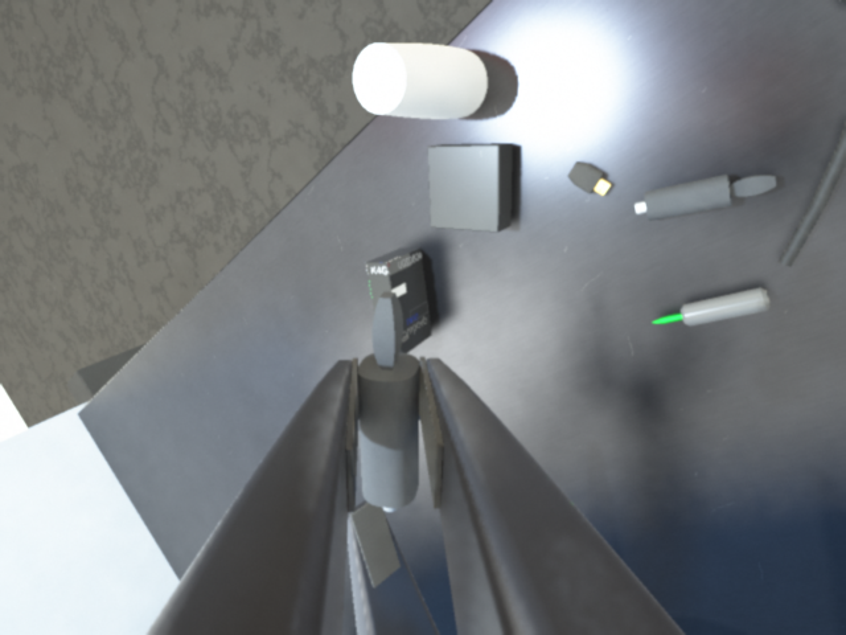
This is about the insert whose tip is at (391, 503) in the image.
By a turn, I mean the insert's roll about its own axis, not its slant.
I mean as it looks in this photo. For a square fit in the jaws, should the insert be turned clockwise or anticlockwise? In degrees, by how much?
Anticlockwise, 17°
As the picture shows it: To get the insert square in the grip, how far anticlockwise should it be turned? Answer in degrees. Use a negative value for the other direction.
17
